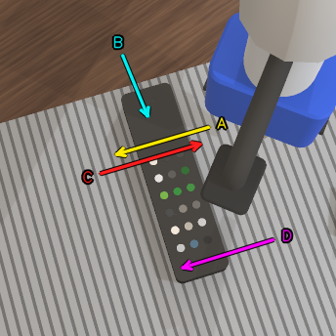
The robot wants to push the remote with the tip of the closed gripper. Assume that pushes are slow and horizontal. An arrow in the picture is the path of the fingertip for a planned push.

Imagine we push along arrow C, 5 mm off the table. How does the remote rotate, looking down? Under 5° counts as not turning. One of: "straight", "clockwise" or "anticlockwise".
clockwise
